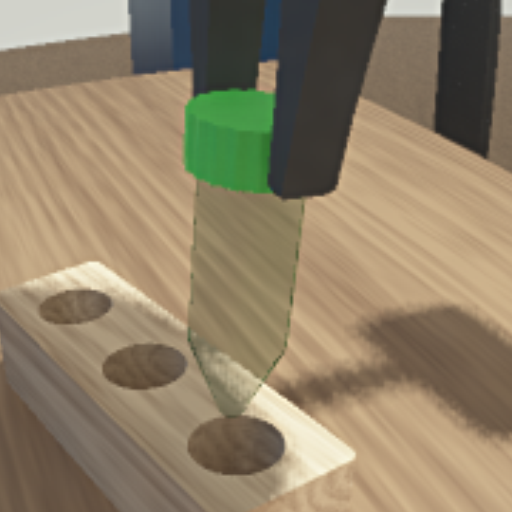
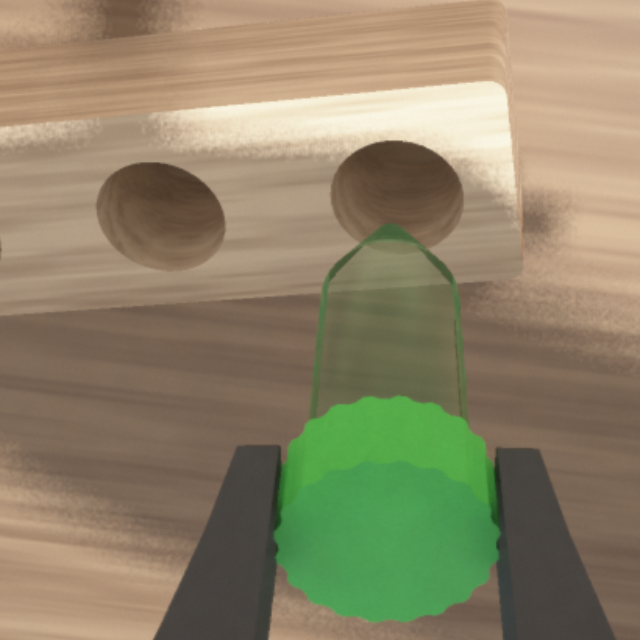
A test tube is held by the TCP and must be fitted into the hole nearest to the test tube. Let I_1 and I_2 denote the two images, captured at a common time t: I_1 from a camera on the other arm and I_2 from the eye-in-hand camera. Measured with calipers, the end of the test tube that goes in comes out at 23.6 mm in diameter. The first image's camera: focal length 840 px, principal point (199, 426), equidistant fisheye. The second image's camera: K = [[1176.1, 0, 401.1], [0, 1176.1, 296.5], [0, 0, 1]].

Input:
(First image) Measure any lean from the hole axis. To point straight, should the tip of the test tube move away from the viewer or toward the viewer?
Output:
toward
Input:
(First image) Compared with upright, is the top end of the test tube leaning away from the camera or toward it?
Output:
toward
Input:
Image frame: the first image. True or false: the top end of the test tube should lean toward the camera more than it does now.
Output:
False
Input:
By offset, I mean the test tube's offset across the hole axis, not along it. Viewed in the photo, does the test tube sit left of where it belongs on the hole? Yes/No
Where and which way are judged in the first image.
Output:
Yes
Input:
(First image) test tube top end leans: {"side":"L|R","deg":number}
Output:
{"side":"R","deg":5}
